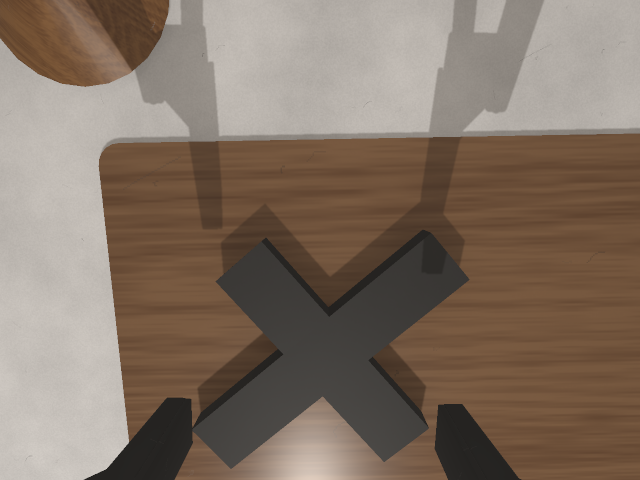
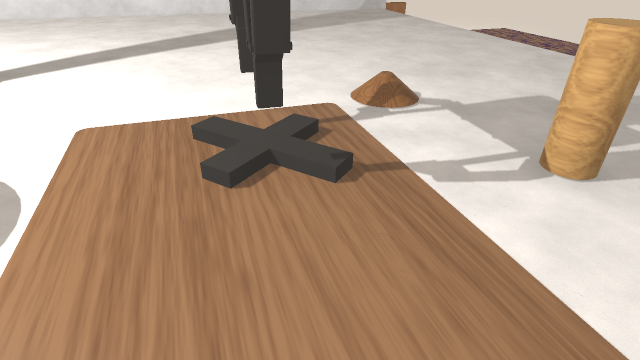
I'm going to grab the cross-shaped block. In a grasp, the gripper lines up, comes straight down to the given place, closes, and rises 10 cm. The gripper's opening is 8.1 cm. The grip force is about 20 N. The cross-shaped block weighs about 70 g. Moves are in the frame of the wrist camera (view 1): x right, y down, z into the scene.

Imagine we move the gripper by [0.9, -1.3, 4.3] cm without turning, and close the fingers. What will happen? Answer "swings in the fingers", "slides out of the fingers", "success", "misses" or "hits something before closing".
success

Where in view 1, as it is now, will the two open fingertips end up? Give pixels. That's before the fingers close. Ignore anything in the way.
[247, 342] and [424, 346]

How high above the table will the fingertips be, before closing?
0.9 cm

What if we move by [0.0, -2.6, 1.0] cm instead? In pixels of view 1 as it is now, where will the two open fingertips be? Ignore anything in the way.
[203, 335] and [426, 340]

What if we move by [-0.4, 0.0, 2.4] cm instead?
[203, 390] and [405, 394]
